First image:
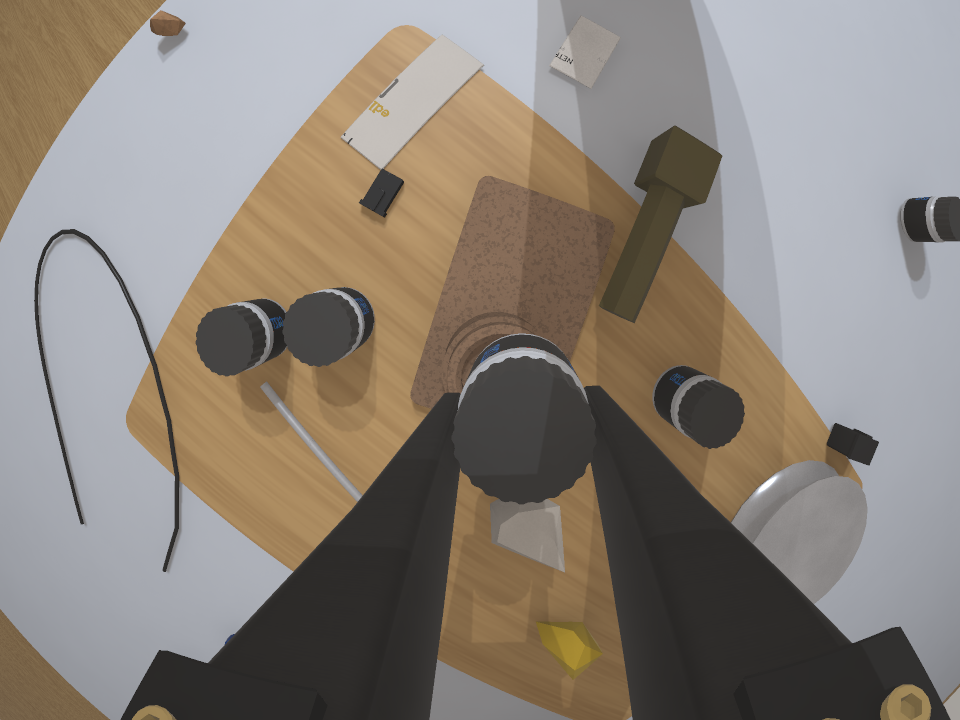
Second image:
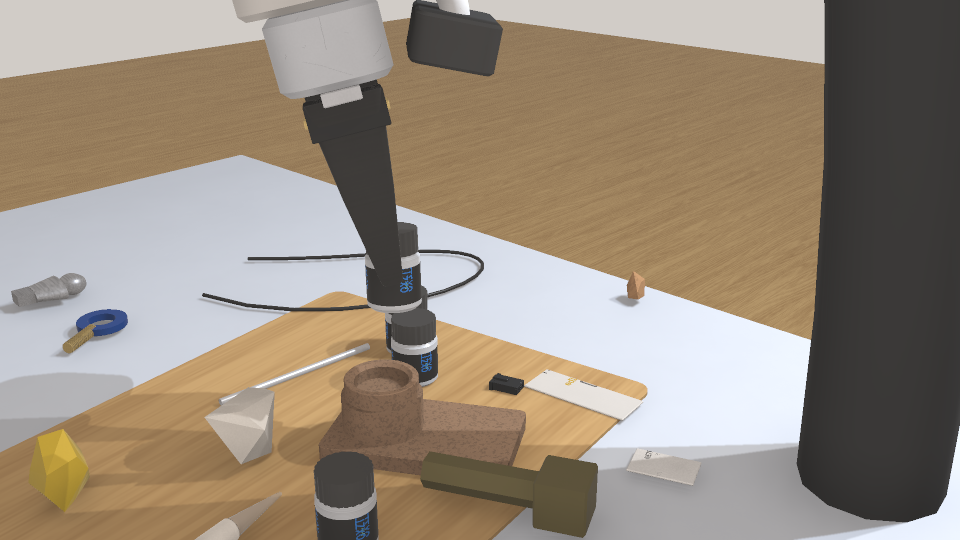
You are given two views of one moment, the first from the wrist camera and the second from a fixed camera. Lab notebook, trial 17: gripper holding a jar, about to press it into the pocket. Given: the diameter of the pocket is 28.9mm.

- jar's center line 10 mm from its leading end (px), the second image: (393, 286)
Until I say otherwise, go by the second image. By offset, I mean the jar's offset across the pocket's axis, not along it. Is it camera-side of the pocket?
Yes.
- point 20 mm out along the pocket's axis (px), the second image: (379, 342)
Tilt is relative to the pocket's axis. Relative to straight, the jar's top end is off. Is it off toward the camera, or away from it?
away
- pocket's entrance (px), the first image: (502, 379)
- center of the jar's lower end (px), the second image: (394, 305)
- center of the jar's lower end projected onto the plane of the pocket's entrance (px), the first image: (507, 356)
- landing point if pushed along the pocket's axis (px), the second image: (397, 377)
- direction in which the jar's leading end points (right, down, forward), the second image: [0.02, 0.96, 0.28]
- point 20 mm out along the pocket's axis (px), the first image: (507, 394)
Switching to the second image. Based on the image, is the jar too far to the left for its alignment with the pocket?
No
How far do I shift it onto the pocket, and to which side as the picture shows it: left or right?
8.5 mm to the left
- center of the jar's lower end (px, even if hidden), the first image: (521, 384)
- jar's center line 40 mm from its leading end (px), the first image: (524, 439)
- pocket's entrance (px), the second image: (381, 376)
